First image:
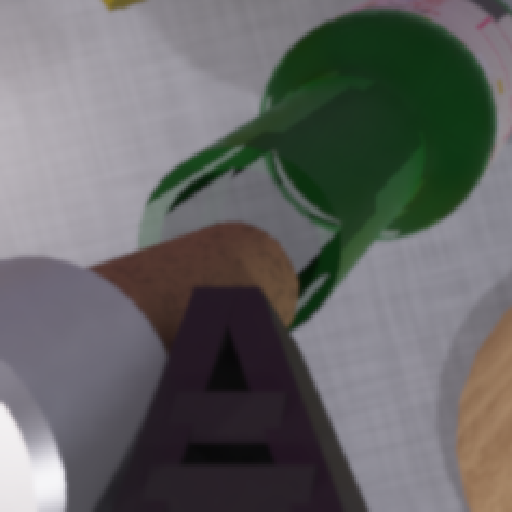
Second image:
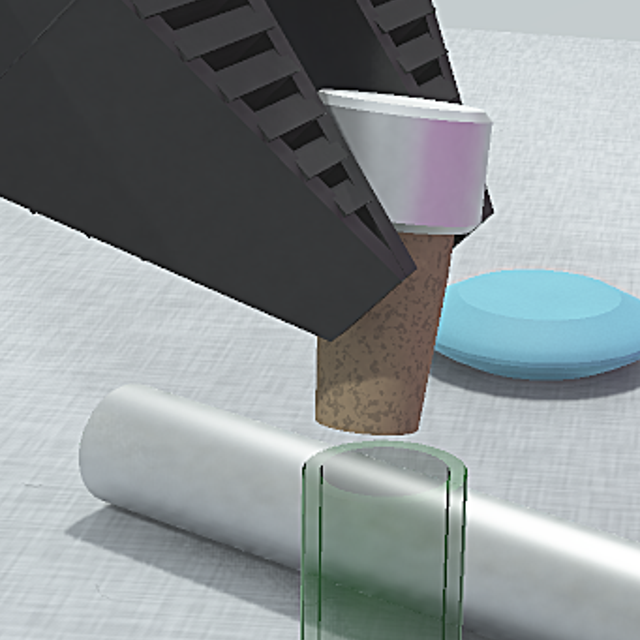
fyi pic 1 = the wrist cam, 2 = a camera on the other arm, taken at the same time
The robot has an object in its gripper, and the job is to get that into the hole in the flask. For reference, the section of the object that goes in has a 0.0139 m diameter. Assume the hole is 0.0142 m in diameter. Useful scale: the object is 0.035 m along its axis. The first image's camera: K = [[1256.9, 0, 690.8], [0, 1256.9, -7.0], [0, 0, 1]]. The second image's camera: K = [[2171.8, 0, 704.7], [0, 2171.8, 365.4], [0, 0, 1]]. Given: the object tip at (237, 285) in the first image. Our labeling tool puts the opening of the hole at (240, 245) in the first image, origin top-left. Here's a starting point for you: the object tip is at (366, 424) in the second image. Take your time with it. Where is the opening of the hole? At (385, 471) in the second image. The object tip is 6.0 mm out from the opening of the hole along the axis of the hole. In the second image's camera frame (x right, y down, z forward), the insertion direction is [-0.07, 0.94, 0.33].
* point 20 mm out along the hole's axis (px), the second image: (389, 298)
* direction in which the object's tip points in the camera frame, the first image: [0.19, -0.10, 0.98]
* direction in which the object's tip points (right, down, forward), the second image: [-0.13, 0.98, 0.16]
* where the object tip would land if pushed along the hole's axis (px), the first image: (261, 262)
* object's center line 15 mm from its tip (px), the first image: (125, 352)
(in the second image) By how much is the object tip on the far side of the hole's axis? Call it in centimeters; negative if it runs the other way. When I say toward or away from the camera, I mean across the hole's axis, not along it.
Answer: -0.12
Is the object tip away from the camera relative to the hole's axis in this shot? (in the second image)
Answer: no
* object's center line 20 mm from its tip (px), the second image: (386, 242)
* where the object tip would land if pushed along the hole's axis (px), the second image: (365, 474)
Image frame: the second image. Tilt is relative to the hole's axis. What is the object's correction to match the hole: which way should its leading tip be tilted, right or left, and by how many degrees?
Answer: Right, 5 degrees
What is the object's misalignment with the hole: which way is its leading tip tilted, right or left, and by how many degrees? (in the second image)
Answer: Left, 5 degrees
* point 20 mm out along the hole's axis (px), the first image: (142, 330)
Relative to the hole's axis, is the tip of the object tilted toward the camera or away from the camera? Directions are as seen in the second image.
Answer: toward
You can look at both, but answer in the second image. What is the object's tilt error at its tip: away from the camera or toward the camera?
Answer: The tip is off by 10° toward the camera.
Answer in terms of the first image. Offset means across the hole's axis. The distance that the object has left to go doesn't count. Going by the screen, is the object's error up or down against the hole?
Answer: The error is down on the screen.
